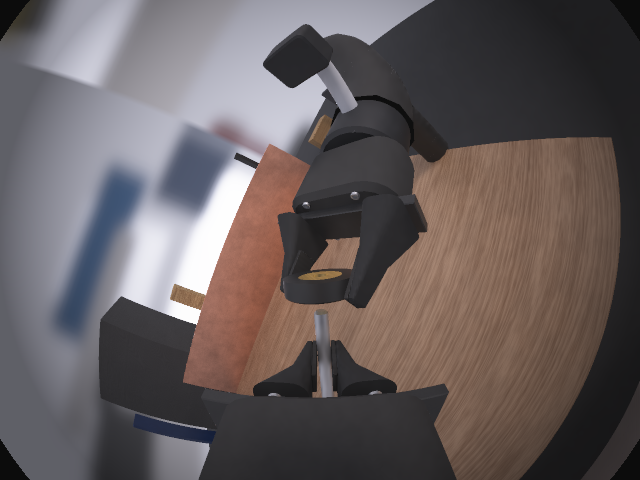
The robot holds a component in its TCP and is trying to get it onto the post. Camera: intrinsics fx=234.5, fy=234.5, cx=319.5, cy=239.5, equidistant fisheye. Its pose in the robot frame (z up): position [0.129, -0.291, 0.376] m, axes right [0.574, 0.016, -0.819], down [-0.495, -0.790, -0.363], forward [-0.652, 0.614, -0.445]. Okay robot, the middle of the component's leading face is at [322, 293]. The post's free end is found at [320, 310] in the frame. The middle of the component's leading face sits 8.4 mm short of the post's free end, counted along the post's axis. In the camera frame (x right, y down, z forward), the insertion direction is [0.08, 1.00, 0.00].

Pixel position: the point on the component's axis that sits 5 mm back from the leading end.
[321, 283]
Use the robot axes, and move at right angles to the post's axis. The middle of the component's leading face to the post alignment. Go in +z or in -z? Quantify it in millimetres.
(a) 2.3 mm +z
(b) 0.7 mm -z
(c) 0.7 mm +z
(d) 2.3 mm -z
a
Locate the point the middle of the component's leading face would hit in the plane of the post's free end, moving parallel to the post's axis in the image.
[323, 308]
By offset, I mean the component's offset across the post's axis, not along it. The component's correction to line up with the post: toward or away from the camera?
Toward
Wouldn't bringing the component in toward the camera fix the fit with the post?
Yes
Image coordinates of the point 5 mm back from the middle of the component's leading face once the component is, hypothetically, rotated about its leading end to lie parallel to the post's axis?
[321, 283]
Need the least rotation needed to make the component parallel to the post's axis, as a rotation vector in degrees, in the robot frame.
[-2, 1, 1]
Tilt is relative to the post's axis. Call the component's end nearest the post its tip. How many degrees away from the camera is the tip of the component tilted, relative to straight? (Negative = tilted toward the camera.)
2°
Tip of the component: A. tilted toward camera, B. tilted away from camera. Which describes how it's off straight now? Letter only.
B
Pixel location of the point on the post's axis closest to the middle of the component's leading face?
[319, 294]
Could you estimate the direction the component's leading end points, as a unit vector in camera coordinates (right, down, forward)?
[0.10, 0.99, 0.03]
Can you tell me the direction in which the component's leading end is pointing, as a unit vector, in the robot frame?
[-0.46, -0.76, -0.46]
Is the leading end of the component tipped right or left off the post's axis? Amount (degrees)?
Right, 1°
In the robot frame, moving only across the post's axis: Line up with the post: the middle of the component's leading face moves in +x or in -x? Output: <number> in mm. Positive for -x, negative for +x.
-1.0
